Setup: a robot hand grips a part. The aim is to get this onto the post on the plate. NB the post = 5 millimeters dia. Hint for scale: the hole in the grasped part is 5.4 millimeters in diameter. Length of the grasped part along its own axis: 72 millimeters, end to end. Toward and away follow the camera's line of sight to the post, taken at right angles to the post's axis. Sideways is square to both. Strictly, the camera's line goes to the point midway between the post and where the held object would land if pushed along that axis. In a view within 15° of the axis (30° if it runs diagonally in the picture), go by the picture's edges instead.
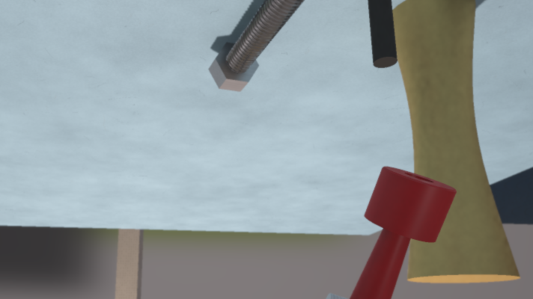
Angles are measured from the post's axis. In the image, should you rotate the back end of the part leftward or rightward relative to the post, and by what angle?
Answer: Rightward, 25°

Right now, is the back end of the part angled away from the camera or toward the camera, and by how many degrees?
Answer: Away from the camera, 21 degrees

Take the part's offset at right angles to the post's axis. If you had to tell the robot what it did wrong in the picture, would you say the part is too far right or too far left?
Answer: I'd say it's too far right.

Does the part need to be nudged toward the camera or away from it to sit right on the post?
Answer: Away from it

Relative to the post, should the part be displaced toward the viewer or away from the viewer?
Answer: Away from the viewer

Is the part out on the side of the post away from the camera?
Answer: No
